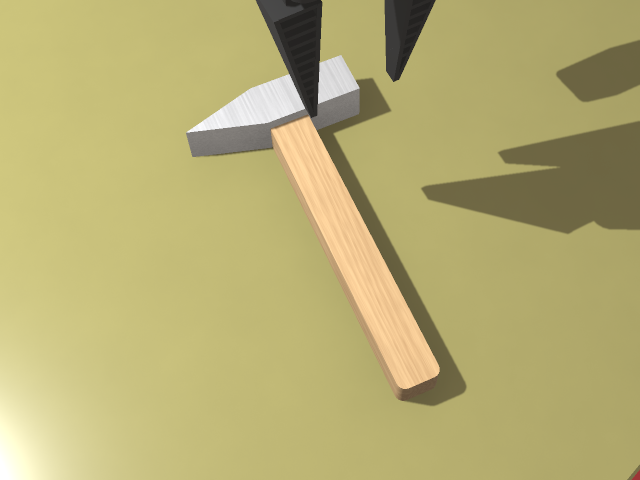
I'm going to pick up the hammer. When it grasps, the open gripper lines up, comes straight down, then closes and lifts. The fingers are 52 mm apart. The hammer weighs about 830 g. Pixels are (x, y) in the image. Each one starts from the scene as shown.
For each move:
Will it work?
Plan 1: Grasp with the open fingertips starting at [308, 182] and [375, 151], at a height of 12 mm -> No
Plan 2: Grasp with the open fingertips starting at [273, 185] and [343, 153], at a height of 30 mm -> No
